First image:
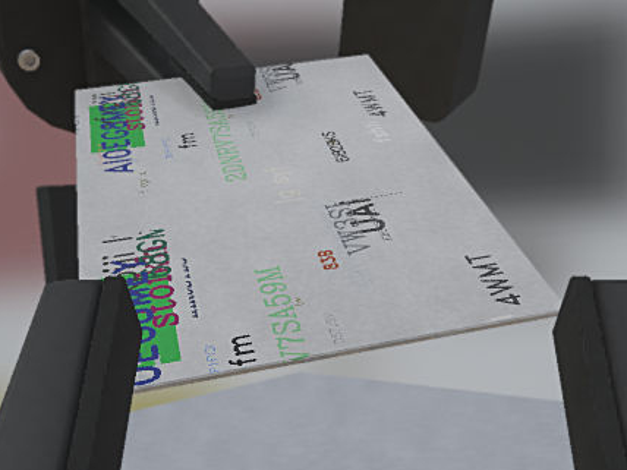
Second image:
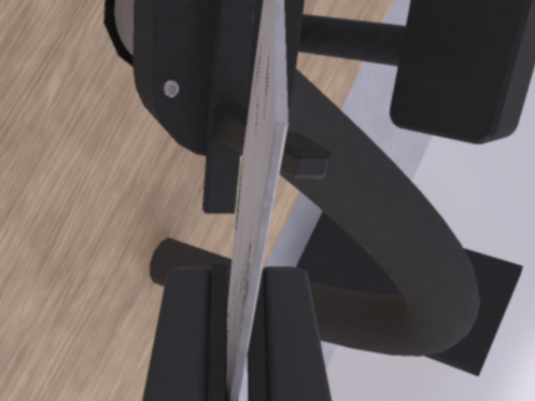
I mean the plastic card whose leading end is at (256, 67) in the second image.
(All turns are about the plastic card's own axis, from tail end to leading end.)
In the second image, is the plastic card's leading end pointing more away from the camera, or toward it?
Away

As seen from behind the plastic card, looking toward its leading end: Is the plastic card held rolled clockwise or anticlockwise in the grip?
Clockwise
